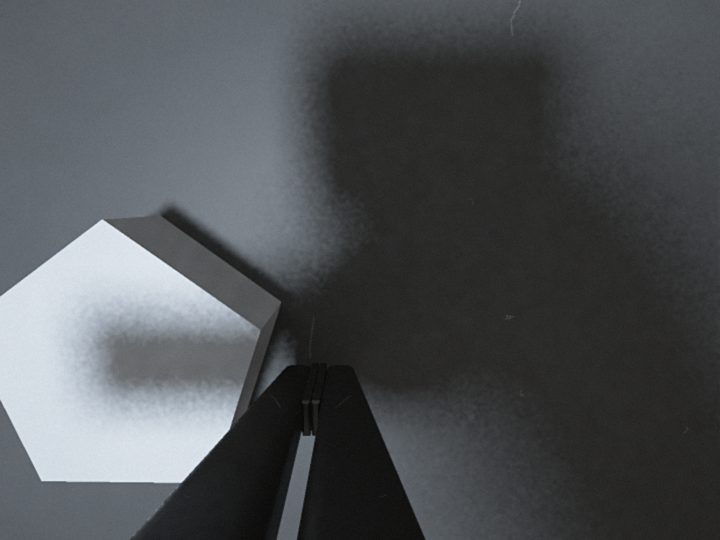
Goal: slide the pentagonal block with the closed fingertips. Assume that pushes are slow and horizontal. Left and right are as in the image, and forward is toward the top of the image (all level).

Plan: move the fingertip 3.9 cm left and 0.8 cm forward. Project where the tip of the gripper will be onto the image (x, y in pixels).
(176, 349)

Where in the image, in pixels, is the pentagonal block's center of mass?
(145, 352)

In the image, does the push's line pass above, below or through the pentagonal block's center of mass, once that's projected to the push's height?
Through it

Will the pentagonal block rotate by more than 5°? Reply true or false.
false

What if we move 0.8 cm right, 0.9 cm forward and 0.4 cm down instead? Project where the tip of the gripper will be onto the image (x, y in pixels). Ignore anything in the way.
(348, 341)

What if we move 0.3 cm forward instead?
(319, 366)
